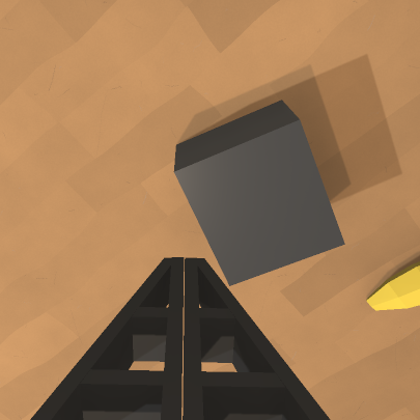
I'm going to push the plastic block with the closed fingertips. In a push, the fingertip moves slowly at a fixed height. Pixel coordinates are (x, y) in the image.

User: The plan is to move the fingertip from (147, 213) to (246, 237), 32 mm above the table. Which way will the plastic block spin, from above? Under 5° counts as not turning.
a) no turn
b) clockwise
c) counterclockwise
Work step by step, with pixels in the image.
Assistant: In the image, it goes mostly right.
The center of mass is at (256, 191). Projected to the push's height, it's at (258, 200).
The push's line passes below the center of mass.
Pushing right, below the center of mass, turns it counterclockwise.
Answer: c
